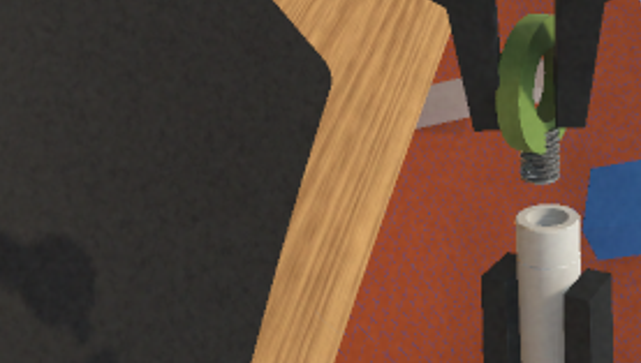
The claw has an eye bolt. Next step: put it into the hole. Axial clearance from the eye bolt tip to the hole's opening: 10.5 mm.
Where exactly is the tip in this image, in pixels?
(539, 177)

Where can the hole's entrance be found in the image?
(547, 216)

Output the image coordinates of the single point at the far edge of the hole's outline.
(547, 208)

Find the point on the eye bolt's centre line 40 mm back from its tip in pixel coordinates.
(538, 17)

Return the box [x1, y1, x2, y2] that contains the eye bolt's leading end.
[520, 170, 559, 185]

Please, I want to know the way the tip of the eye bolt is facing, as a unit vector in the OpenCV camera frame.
[0.01, 0.93, 0.37]

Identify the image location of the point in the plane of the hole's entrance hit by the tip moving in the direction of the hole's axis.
(540, 215)

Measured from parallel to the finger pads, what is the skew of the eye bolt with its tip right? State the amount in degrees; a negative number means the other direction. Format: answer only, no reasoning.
-1

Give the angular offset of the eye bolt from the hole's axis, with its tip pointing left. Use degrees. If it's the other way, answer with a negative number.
+1
